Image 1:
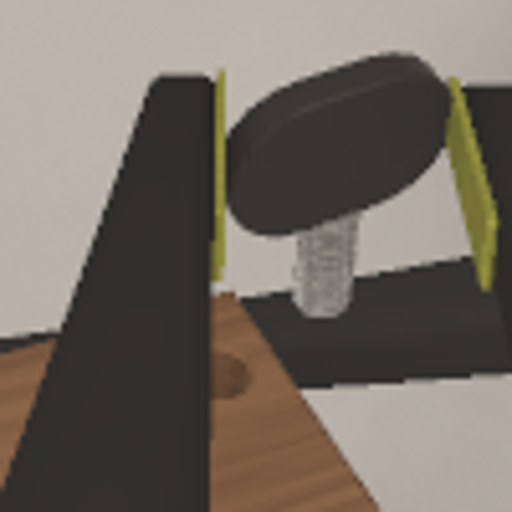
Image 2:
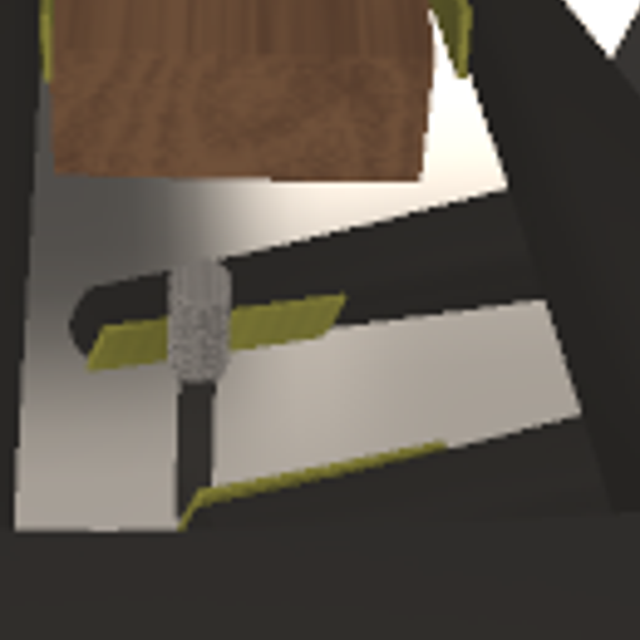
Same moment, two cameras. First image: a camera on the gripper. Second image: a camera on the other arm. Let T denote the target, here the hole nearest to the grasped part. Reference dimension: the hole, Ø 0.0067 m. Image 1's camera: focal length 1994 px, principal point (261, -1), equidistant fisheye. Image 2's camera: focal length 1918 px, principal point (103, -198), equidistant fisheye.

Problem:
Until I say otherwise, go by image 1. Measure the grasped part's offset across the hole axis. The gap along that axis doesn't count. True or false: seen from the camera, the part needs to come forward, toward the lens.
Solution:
True
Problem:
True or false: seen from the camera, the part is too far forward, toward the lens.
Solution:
False
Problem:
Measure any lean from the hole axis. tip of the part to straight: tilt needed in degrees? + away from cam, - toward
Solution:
-4°
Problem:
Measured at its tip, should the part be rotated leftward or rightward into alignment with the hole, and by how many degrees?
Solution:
Leftward, 5°
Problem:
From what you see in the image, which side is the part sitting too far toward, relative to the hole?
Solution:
The right
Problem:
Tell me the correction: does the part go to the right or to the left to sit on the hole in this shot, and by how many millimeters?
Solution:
To the left, 9 millimeters
